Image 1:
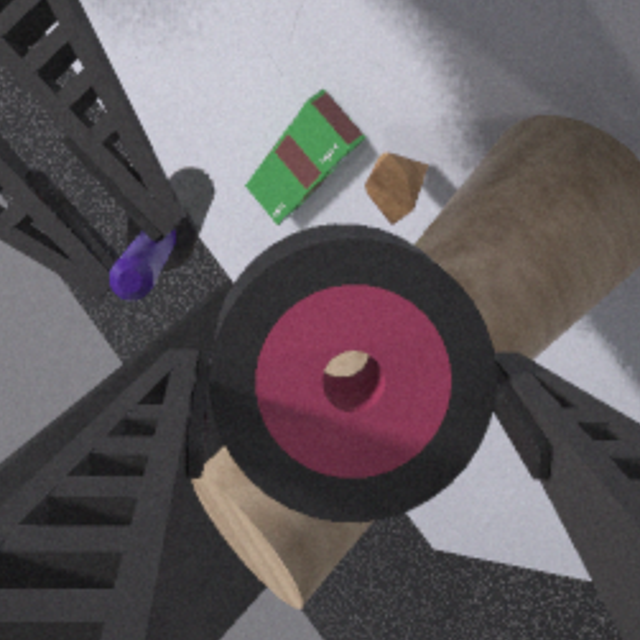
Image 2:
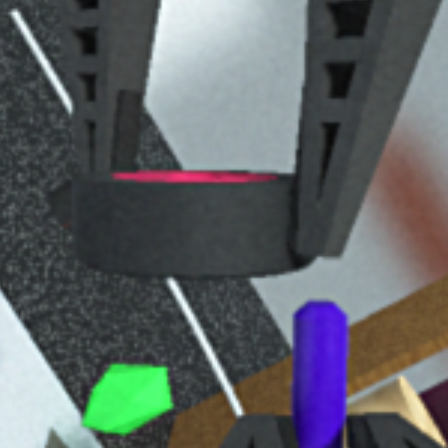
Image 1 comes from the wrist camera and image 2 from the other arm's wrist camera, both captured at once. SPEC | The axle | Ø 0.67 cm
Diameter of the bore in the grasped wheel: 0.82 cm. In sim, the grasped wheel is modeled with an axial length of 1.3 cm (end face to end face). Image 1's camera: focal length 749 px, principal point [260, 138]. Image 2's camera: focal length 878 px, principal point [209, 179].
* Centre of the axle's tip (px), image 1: [129, 281]
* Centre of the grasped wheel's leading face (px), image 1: [341, 349]
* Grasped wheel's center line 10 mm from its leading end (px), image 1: [350, 373]
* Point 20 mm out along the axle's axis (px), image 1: [103, 320]
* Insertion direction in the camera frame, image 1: [-0.01, -0.05, 1.00]
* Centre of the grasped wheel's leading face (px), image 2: [194, 259]
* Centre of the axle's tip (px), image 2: [320, 302]
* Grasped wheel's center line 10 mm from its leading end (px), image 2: [194, 195]
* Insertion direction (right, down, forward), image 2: [-0.01, 1.00, 0.07]
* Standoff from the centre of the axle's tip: 0.7 mm
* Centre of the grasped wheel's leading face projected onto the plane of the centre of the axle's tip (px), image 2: [194, 263]
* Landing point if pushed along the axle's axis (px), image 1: [341, 347]
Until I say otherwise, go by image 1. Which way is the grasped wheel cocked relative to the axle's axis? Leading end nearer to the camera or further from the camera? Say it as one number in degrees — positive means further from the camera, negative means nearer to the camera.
0
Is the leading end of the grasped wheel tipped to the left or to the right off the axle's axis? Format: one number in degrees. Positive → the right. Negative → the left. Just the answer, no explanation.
0
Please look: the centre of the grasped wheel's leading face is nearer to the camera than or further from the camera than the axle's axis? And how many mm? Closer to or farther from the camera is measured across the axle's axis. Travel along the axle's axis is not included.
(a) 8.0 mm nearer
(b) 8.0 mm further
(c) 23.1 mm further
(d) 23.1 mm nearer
b
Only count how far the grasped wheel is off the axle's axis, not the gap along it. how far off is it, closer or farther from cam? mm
farther, 8.0 mm
